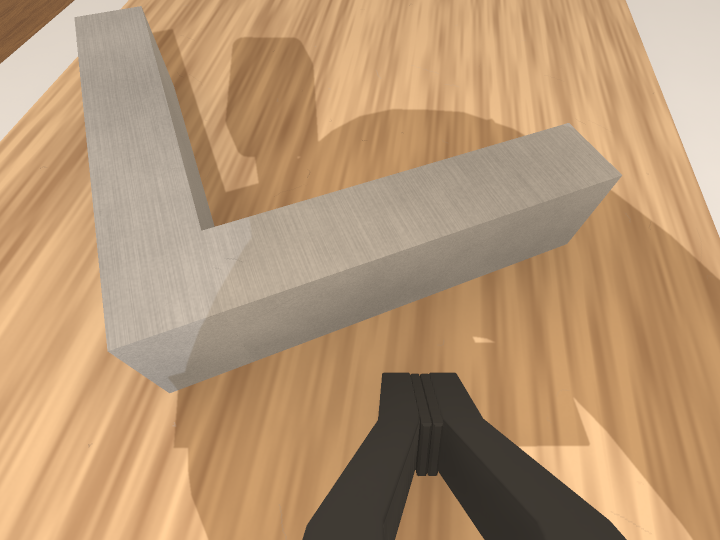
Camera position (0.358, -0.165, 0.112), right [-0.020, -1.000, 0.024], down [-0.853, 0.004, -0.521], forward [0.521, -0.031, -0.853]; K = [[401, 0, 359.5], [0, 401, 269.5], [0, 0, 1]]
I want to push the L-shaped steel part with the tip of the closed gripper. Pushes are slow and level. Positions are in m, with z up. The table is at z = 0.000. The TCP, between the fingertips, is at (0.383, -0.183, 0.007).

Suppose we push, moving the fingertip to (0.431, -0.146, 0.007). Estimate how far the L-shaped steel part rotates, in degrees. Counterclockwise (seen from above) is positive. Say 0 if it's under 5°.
0

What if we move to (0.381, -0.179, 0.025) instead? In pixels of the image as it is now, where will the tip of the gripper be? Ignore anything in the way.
(410, 387)

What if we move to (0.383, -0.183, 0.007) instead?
(417, 396)
